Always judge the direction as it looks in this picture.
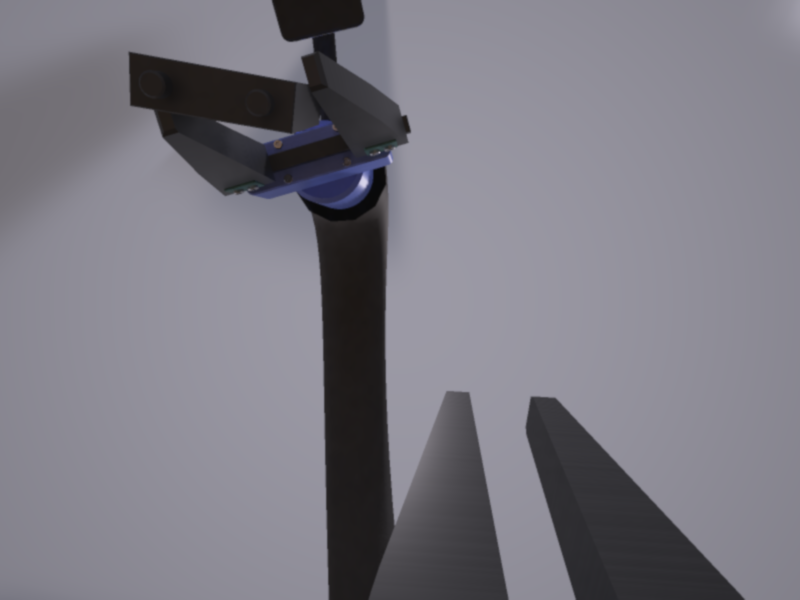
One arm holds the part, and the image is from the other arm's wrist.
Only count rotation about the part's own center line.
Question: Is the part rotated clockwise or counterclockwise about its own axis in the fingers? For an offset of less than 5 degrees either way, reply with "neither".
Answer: clockwise
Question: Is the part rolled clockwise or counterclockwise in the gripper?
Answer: clockwise
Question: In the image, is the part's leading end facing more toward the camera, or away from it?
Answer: toward
